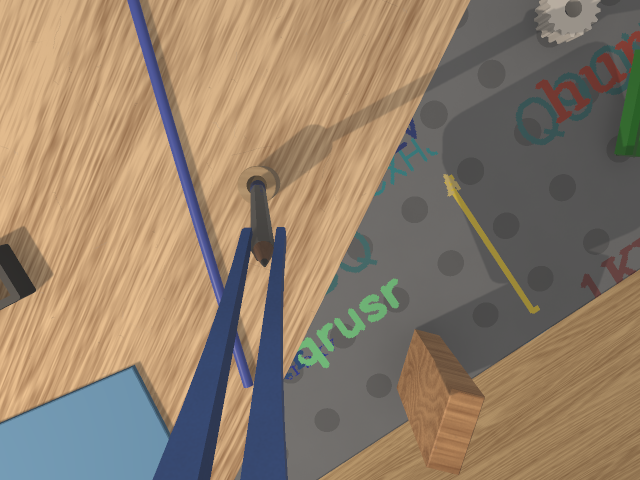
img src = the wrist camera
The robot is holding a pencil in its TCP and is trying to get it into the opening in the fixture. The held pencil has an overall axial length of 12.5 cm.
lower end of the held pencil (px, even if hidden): [257, 187]
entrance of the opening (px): [256, 185]
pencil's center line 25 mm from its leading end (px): [258, 196]
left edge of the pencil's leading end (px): [252, 187]
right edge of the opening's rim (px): [266, 185]
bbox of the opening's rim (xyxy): [246, 175, 266, 195]
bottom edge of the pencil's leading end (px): [257, 192]
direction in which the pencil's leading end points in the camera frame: [-0.13, -0.29, 0.95]
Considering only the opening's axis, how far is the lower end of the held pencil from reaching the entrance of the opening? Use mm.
Can't tell exactly from nearly end-on: about 0 to 18 mm. A look from the side would settle it.
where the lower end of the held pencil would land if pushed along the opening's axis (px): [258, 186]
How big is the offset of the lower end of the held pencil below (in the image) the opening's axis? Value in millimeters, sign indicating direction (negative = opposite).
0.7
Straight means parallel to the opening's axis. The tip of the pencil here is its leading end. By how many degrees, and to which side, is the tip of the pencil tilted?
7° to the left
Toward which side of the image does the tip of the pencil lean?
Left
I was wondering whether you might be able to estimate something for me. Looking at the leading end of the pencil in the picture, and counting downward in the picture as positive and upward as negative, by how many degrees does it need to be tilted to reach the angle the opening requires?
+8°
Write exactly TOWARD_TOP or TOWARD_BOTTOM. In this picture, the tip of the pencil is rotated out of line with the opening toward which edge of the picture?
TOWARD_TOP
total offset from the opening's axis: 1.2 mm
